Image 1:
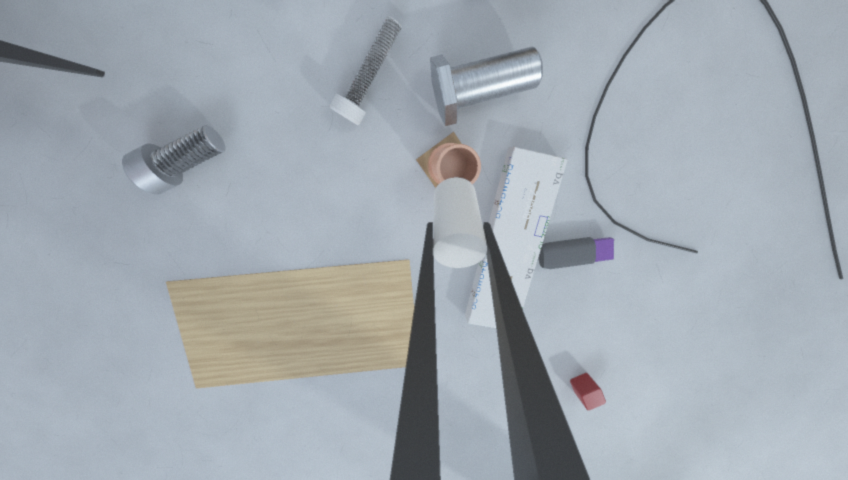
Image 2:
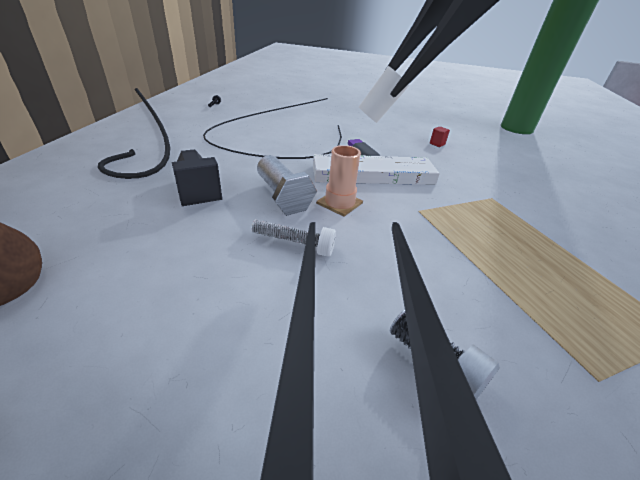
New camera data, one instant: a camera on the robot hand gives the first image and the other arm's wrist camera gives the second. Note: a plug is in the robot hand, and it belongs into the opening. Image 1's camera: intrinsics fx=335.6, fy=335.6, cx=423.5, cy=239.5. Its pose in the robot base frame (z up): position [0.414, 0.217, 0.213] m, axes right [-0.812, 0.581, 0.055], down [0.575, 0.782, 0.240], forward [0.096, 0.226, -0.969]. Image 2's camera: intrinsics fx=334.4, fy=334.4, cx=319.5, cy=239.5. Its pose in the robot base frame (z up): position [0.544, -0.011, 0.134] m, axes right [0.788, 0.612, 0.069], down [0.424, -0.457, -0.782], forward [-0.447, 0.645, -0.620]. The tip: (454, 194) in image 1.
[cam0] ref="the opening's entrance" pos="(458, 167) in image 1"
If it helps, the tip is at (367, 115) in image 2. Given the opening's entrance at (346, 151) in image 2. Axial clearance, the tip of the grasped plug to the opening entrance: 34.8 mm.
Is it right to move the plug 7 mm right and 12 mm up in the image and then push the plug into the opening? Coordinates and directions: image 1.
Not yet. Swing the plug's tail end 2.6° right and 34.5° up in the image, pivoting on its tip. Then make that move, and push it straight in.
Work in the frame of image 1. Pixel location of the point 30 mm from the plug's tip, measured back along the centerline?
(458, 238)
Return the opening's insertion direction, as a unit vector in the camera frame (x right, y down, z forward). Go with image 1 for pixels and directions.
[-0.06, -0.24, 0.97]
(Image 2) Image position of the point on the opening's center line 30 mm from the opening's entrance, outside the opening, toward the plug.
(350, 118)
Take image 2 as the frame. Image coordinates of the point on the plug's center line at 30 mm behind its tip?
(392, 84)
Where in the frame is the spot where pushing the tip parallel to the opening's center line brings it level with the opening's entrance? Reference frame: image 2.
(361, 153)
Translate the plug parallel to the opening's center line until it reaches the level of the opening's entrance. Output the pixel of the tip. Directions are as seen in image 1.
(446, 187)
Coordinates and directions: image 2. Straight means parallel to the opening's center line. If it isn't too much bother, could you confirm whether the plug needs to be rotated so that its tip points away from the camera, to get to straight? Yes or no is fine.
Yes
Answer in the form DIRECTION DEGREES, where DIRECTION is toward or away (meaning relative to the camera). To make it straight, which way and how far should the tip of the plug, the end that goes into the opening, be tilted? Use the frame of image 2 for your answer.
away 13.2
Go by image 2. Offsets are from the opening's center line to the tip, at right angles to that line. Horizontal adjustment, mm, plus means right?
-14 mm
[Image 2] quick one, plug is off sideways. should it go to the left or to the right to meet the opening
to the left
